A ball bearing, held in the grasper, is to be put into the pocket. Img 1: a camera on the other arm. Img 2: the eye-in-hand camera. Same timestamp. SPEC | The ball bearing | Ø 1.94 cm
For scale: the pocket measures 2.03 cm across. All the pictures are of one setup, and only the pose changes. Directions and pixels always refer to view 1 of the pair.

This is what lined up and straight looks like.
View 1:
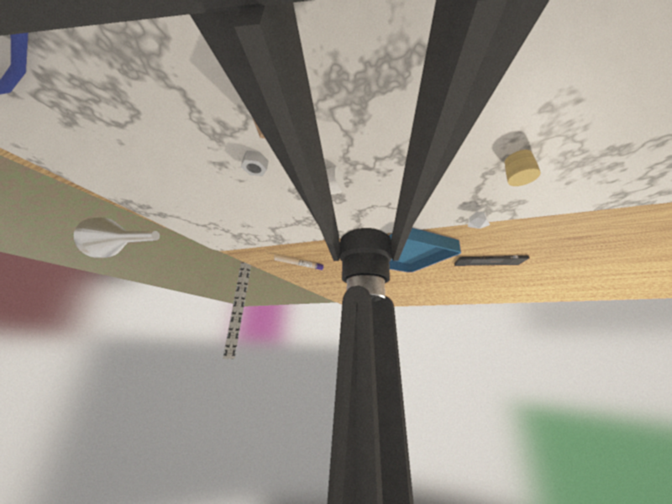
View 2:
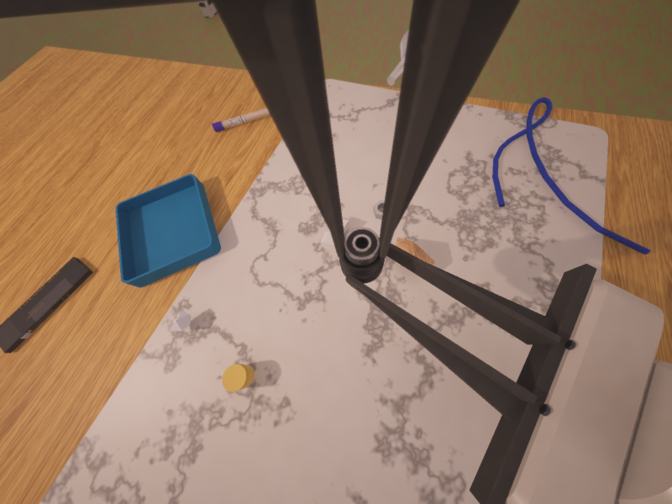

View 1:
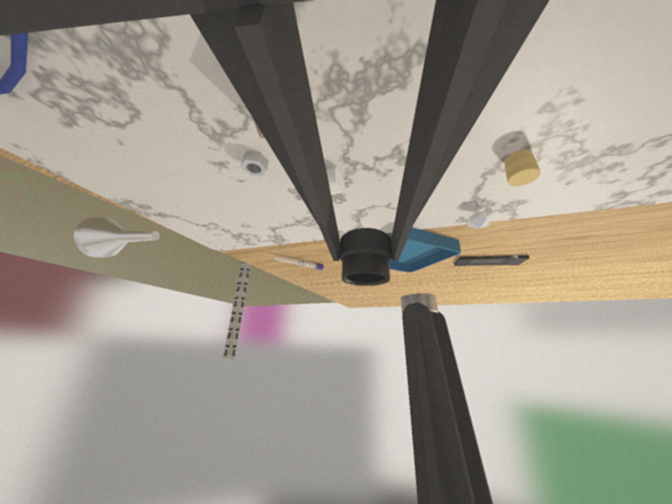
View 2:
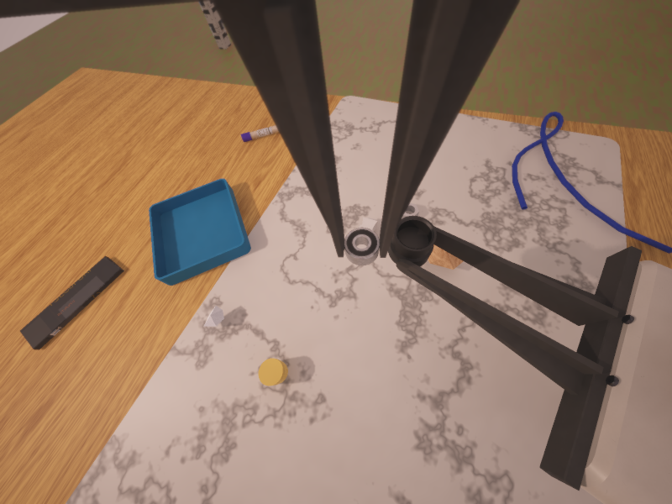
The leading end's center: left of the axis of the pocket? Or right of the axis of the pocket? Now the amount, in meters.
Right, 0.0273 m
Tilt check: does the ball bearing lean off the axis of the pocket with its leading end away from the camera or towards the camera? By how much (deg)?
0°
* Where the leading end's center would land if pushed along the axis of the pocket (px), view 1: [417, 289]
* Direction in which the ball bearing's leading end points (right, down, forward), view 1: [0.01, -0.92, 0.39]

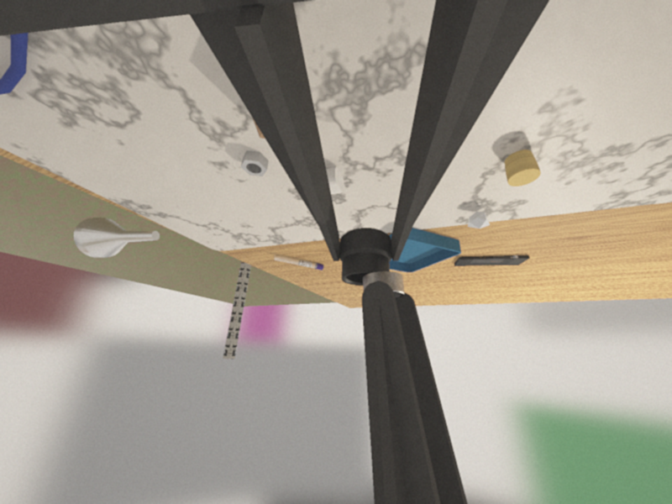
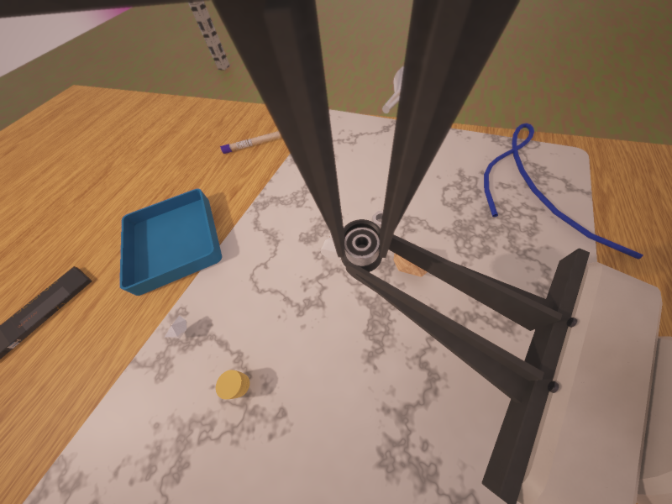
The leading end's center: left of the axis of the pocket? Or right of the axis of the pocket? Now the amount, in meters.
Right, 0.0085 m
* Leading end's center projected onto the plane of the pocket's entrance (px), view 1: [382, 276]
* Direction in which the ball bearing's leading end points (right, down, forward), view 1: [-0.01, -0.92, 0.39]

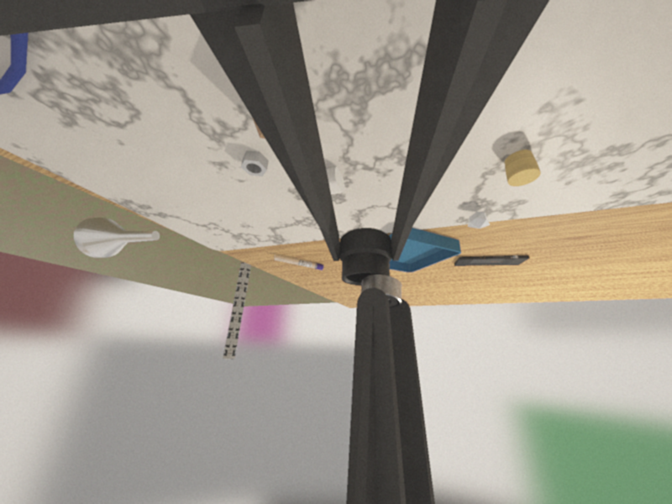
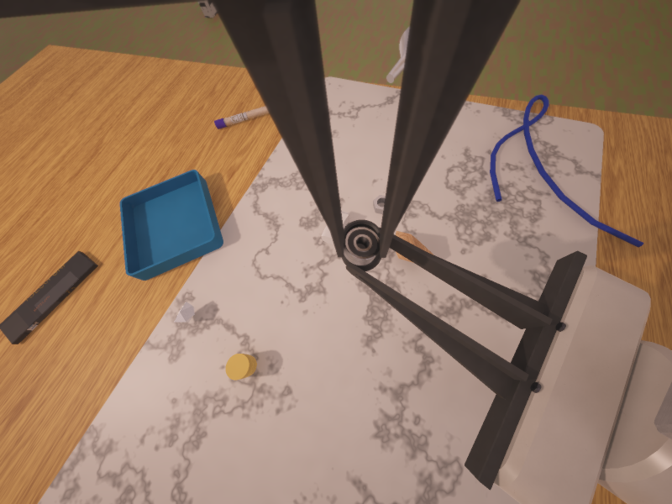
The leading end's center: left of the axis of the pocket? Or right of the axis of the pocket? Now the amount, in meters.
Right, 0.0080 m
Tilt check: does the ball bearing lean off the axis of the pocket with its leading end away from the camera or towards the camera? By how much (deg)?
Away, 9°
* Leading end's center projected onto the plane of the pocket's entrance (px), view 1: [381, 277]
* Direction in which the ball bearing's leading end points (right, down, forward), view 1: [0.16, -0.85, 0.50]

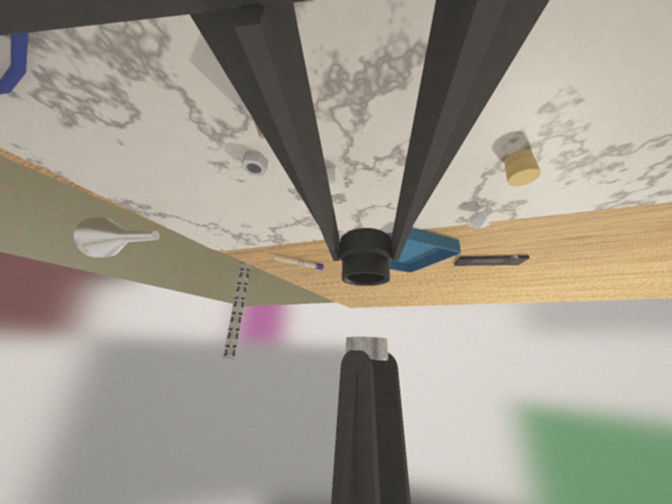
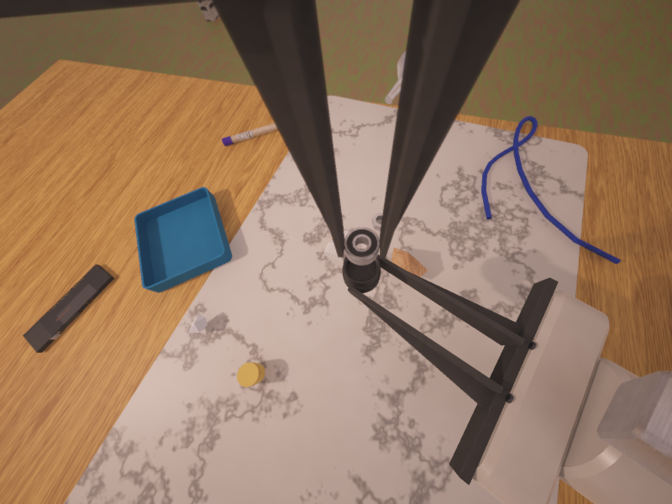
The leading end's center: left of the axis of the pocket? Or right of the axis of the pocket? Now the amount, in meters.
Right, 0.0003 m
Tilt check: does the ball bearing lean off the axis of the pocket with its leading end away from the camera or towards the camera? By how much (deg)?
0°
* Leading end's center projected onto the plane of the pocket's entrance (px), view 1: [366, 279]
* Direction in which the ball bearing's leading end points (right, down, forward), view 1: [0.03, -0.92, 0.39]

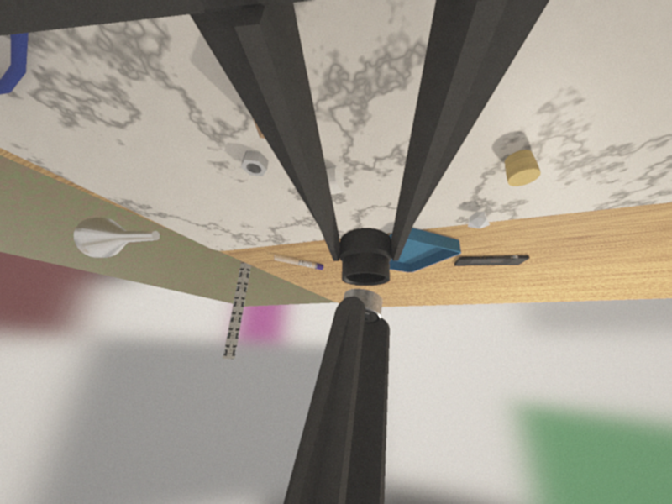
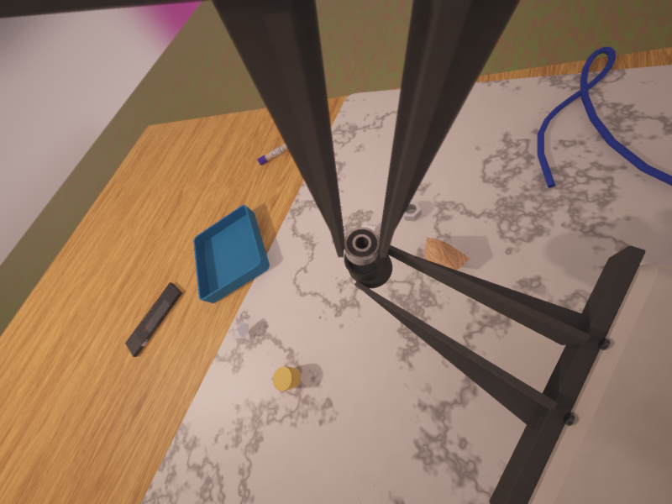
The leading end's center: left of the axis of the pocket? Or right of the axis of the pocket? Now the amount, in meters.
Left, 0.0013 m
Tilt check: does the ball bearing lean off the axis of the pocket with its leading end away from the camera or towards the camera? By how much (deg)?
Away, 14°
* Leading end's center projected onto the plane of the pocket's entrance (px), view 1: [363, 279]
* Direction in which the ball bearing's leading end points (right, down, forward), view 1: [0.19, -0.80, 0.57]
